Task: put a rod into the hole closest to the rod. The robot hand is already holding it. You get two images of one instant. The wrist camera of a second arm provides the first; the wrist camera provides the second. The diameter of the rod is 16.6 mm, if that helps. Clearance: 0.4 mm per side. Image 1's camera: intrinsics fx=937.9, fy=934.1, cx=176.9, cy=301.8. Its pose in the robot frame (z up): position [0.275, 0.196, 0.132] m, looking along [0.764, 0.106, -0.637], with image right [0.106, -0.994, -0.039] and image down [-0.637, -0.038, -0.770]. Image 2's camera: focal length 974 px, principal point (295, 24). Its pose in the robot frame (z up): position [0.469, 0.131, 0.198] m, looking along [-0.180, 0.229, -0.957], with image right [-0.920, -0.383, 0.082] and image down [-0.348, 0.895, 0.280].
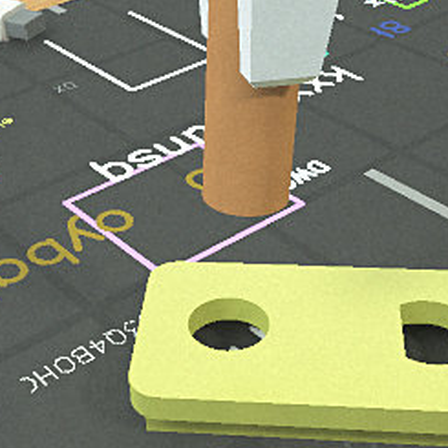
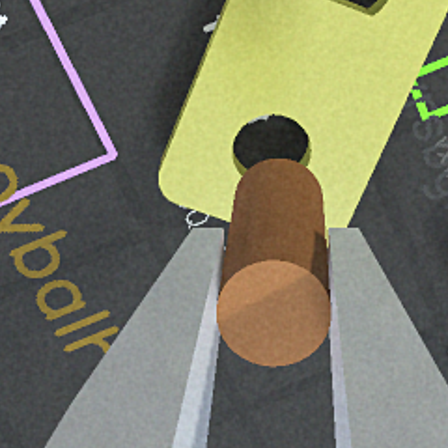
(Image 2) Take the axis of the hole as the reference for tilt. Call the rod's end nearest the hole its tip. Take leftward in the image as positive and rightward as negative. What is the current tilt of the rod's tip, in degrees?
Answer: -4°
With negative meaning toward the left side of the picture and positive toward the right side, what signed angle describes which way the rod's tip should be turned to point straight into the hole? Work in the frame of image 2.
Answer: -4°
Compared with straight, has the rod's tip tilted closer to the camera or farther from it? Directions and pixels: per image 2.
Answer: Farther from the camera.
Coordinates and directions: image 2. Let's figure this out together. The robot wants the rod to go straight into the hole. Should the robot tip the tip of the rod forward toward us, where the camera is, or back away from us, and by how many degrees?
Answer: Forward toward us, 5 degrees.
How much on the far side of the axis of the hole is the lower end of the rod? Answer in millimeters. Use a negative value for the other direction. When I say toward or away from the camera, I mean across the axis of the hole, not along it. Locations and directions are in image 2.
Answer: -4
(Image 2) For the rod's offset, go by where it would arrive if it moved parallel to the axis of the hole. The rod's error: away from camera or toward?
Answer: Toward the camera.
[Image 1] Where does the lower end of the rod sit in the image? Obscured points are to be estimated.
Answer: (245, 195)
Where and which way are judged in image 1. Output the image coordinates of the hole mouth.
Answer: (228, 323)
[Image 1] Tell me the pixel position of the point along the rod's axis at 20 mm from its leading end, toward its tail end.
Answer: (251, 96)
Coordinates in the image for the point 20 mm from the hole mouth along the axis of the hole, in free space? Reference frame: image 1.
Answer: (228, 247)
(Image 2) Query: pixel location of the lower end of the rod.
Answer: (278, 200)
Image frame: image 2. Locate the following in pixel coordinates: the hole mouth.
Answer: (271, 151)
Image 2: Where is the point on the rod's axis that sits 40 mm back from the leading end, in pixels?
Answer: (274, 304)
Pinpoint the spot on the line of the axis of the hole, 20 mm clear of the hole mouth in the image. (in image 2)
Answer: (277, 192)
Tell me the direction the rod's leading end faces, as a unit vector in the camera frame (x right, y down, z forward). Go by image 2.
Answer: [0.00, -0.21, 0.98]
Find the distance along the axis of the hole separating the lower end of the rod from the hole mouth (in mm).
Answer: 31 mm
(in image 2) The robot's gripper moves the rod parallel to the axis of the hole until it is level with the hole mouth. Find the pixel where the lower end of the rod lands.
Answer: (269, 135)
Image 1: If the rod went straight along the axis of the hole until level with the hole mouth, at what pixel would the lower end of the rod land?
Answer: (244, 318)
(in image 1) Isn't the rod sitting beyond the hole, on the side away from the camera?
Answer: Yes
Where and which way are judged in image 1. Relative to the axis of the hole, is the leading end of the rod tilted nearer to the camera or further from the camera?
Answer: nearer
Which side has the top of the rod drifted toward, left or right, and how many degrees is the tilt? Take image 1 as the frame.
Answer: Right, 3°
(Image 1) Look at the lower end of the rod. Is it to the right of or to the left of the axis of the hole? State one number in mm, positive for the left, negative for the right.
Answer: -3
